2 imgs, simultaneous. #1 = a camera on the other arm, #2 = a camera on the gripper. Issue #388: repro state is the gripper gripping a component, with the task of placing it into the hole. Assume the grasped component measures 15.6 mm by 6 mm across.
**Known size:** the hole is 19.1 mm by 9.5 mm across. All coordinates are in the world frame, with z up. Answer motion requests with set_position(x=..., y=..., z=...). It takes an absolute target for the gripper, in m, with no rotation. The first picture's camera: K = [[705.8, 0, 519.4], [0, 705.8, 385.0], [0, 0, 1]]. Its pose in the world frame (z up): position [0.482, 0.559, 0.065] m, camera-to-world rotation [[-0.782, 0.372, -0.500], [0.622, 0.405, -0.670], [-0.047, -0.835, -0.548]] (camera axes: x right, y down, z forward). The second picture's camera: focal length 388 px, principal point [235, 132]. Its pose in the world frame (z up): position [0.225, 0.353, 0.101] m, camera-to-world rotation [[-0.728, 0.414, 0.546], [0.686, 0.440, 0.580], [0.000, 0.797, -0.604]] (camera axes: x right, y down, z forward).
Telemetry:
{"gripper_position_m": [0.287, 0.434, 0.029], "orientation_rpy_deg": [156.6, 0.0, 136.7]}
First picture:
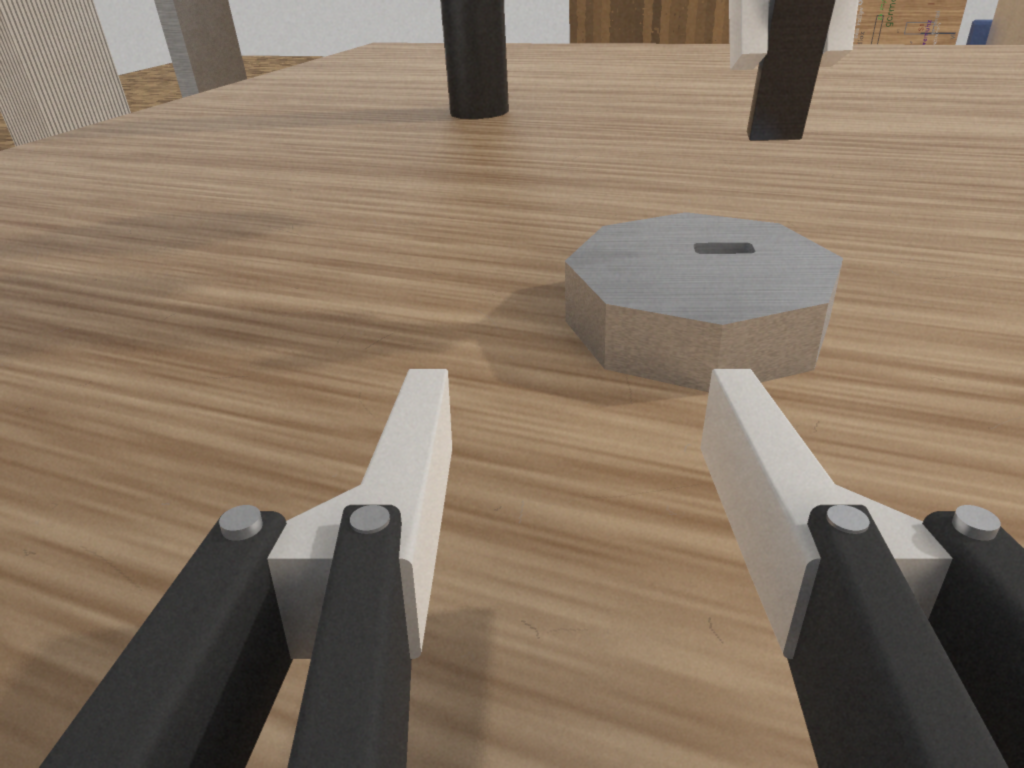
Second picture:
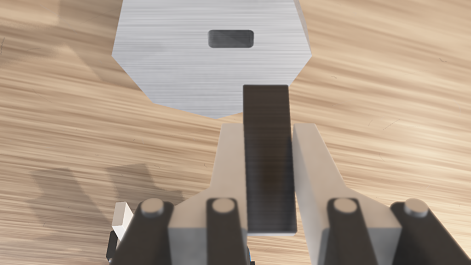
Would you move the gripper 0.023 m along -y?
set_position(x=0.287, y=0.411, z=0.029)

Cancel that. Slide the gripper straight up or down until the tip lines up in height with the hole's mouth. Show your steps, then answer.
Now at [0.287, 0.434, 0.029]
Move by [0.000, 0.000, -0.034]
x: 0.287 + 0.000 = 0.287
y: 0.434 + 0.000 = 0.434
z: 0.029 - 0.034 = -0.005
So: set_position(x=0.287, y=0.434, z=-0.005)
